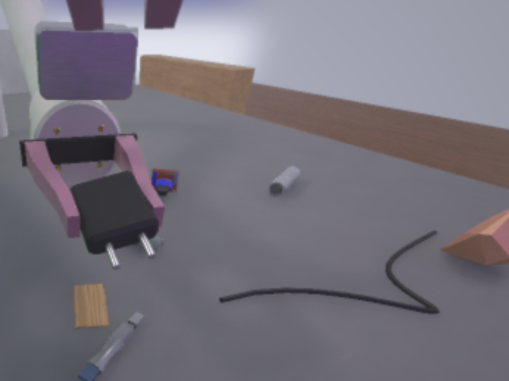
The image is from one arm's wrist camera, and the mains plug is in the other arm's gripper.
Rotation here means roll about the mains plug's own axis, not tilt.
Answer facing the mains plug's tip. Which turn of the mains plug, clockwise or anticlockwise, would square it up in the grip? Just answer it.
clockwise

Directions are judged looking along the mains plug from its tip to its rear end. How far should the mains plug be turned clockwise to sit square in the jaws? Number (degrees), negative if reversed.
10

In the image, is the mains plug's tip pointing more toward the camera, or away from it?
toward
